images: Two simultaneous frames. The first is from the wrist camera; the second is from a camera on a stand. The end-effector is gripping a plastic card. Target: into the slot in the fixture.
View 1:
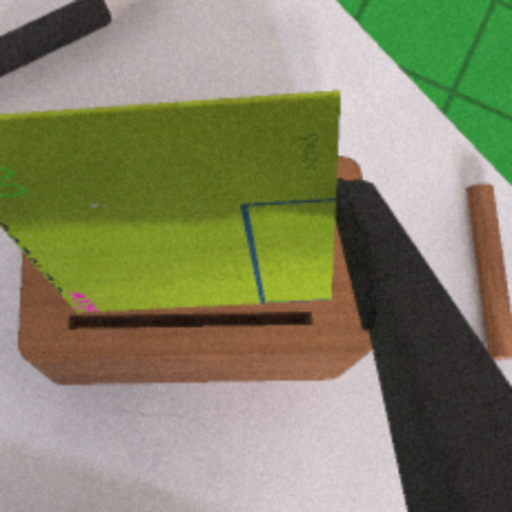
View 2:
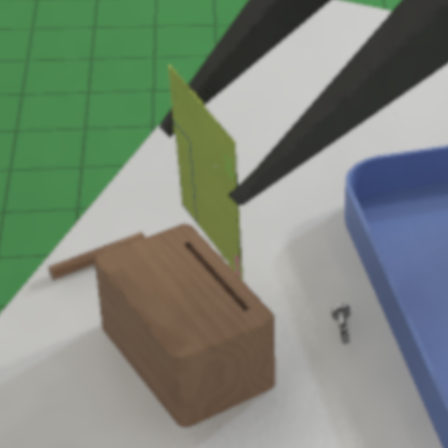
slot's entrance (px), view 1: (190, 320)
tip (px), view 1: (202, 304)
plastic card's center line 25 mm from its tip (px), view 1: (186, 266)
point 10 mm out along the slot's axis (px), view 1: (190, 311)
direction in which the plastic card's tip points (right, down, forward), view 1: [0.11, 0.41, 0.90]
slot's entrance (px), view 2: (215, 275)
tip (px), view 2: (211, 242)
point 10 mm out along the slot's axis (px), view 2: (215, 258)
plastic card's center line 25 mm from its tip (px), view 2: (209, 204)
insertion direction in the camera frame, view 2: [-0.10, 0.81, 0.58]
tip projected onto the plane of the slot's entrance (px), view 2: (213, 272)
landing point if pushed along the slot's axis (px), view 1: (201, 320)
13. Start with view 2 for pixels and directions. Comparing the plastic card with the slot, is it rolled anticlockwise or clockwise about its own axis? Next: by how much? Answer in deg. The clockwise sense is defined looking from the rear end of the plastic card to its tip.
0°
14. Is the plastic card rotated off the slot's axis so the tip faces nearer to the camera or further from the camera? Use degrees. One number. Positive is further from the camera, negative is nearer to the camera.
9
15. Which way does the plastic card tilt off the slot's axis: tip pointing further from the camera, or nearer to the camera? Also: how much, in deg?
9° further
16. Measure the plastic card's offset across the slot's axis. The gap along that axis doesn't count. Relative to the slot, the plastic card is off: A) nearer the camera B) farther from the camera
B
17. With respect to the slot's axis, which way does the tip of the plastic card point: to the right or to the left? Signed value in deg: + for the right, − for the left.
1
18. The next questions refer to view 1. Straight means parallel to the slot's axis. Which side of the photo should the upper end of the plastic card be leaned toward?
The right.
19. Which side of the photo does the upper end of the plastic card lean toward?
The left.
